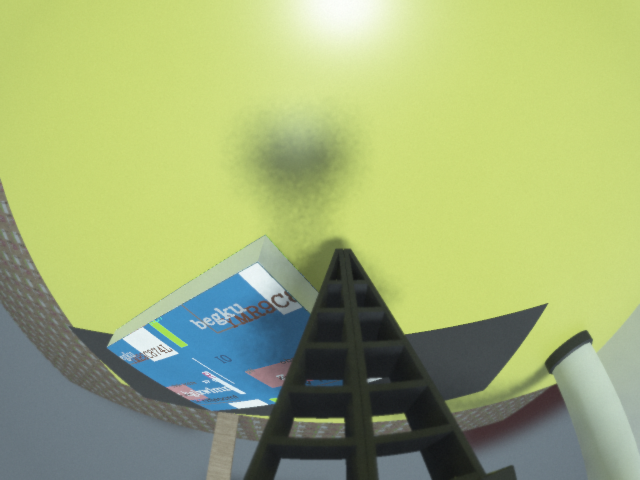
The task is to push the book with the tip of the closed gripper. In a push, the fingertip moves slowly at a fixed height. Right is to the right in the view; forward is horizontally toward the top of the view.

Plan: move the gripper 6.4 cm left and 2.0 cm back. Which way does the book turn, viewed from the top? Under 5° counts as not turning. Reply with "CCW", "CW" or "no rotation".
CCW
